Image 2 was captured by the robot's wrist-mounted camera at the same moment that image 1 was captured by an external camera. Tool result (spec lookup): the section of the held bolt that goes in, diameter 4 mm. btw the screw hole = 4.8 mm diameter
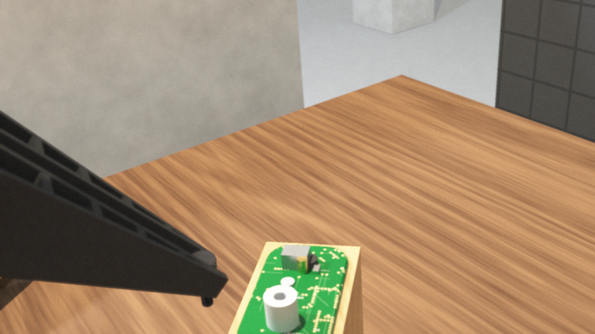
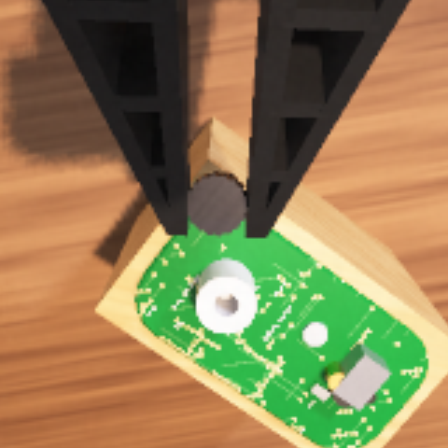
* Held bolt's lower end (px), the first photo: [207, 303]
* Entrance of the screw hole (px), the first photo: [280, 295]
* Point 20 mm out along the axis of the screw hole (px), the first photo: [275, 248]
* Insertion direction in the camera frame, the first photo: [0.07, 0.88, 0.47]
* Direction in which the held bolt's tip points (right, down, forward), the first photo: [0.04, 0.83, 0.55]
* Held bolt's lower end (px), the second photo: [227, 183]
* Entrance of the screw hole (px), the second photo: [226, 305]
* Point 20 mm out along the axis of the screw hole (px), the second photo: [226, 347]
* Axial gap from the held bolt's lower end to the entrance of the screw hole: 7 mm
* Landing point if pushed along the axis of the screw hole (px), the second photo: [227, 175]
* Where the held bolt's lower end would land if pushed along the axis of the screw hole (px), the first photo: [210, 320]
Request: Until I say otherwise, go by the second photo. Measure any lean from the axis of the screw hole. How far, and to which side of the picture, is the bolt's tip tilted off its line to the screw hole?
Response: 6° to the right
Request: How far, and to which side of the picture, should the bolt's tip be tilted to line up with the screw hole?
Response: 6° to the left
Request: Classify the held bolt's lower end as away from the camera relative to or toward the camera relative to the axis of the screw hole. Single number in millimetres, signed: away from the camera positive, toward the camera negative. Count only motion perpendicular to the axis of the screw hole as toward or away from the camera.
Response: -26
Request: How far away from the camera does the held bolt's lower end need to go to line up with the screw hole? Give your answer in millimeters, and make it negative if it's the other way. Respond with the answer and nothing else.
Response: 26
